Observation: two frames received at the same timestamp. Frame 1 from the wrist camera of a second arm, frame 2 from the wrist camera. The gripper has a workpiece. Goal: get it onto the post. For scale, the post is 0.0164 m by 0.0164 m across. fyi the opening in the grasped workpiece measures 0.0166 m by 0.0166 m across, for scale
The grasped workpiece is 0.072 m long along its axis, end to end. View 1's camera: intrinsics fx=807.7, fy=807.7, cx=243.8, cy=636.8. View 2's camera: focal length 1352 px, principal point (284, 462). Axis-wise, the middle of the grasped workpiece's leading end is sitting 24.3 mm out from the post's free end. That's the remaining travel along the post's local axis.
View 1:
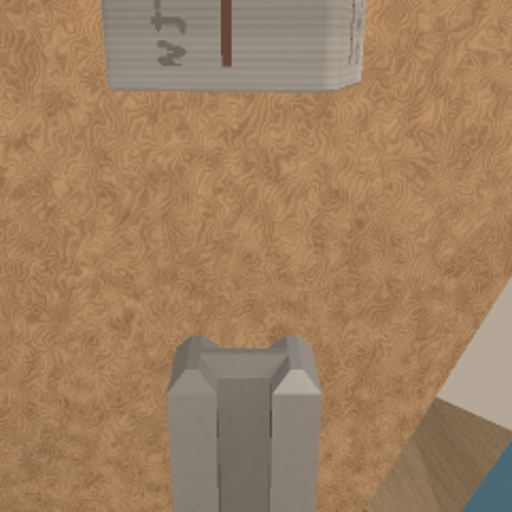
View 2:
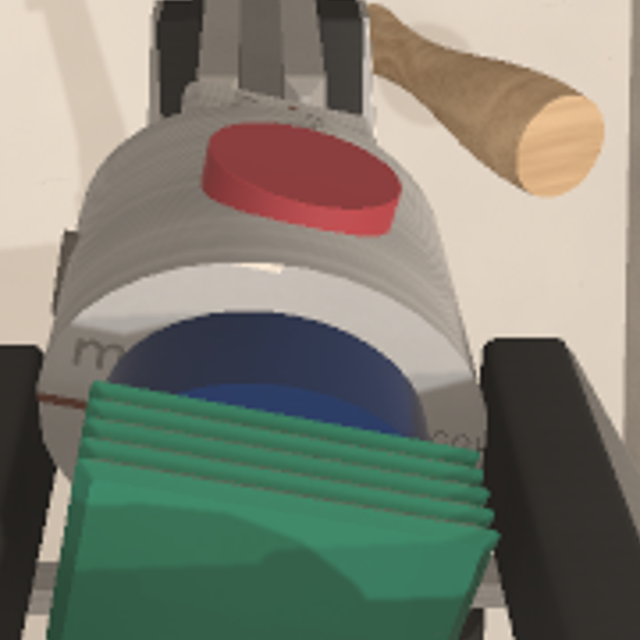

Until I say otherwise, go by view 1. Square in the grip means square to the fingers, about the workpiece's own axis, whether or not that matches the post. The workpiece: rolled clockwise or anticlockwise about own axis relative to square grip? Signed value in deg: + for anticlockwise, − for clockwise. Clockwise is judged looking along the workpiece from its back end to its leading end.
-13
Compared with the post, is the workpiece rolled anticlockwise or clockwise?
clockwise
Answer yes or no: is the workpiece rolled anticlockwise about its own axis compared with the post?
no
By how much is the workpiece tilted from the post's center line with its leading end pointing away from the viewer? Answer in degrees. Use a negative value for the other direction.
0
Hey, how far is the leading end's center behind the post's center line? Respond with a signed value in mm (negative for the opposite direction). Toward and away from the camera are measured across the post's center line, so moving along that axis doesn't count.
4.5
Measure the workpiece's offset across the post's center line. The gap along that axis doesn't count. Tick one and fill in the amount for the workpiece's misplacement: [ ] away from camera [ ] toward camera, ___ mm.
Away from camera, 4.5 mm
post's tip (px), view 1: (244, 351)
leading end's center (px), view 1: (242, 87)
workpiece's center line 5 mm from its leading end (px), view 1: (242, 23)
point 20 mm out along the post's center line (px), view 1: (244, 142)
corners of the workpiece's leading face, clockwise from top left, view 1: (102, 91), (172, 81), (362, 83), (334, 93)
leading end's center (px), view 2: (261, 186)
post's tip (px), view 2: (262, 143)
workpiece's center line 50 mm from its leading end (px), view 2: (264, 428)
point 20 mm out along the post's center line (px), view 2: (263, 207)
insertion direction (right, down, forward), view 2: [-0.02, -0.57, 0.82]
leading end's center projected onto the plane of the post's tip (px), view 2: (260, 110)
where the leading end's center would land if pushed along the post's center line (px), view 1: (243, 339)
